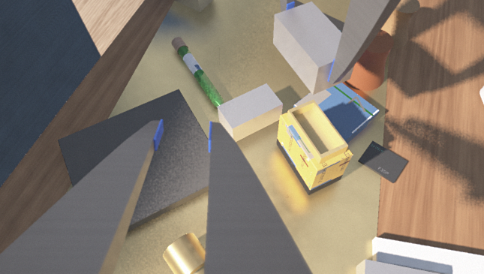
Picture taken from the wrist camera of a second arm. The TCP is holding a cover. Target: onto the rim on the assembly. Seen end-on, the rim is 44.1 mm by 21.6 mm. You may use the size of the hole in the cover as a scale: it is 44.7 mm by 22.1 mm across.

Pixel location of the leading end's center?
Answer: (309, 60)

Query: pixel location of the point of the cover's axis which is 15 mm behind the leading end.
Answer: (313, 42)

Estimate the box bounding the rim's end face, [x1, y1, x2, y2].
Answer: [288, 99, 348, 158]

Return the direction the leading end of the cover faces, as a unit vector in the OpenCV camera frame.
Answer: [0.02, 0.53, 0.85]

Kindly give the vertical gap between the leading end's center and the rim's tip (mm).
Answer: 43

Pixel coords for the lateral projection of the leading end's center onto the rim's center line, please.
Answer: (328, 87)

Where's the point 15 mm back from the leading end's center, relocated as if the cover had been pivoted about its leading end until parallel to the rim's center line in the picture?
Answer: (313, 42)

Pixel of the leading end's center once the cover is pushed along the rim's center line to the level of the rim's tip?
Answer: (301, 103)

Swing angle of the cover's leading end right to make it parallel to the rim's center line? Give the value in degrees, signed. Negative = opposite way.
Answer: -1

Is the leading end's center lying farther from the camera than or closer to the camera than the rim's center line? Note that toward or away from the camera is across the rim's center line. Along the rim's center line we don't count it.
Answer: farther

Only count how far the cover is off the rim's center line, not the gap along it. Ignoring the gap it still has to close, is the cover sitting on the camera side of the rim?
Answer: No

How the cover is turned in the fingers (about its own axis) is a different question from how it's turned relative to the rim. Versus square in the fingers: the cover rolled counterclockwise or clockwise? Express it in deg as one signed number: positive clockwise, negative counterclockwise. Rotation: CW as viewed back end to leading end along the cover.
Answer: 0
